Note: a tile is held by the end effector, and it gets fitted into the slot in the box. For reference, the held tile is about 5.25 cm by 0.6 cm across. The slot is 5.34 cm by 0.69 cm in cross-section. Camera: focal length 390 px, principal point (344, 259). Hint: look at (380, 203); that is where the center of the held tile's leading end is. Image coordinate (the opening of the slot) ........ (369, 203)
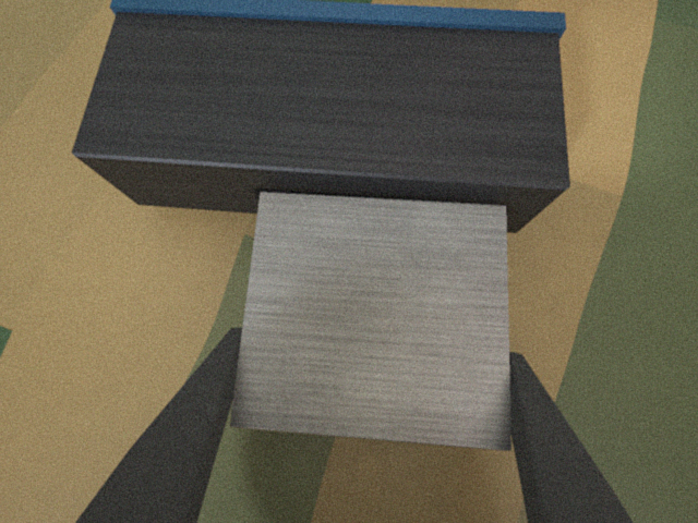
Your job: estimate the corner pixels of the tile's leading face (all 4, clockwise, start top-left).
(260, 191), (506, 205), (496, 214), (266, 201)
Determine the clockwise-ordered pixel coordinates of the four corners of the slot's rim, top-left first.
(254, 189), (489, 205), (480, 217), (261, 201)
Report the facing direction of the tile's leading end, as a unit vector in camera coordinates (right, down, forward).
[0.07, -0.97, 0.23]
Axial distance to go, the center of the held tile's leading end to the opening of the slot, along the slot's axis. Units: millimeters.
2 mm
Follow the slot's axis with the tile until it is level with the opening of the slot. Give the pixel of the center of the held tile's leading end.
(381, 195)
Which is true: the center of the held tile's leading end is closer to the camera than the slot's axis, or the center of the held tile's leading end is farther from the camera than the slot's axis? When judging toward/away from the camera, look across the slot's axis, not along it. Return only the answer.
closer
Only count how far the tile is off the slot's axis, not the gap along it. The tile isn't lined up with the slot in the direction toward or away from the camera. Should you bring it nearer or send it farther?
Farther
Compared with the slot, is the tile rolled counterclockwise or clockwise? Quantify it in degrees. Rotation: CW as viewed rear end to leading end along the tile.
0 degrees
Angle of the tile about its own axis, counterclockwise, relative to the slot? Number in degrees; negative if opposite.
0
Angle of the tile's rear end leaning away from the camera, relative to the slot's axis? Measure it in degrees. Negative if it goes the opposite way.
+3
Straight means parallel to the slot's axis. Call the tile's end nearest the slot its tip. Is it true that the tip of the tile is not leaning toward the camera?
No
